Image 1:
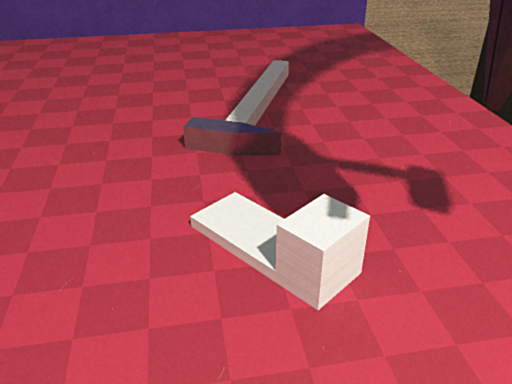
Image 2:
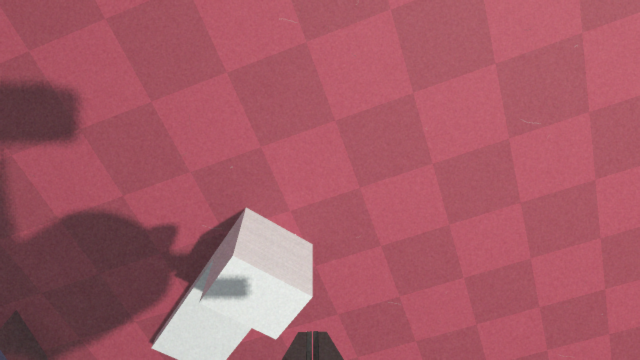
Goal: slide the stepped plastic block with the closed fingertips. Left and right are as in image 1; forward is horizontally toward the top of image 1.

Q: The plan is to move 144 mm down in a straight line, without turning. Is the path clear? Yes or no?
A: Yes
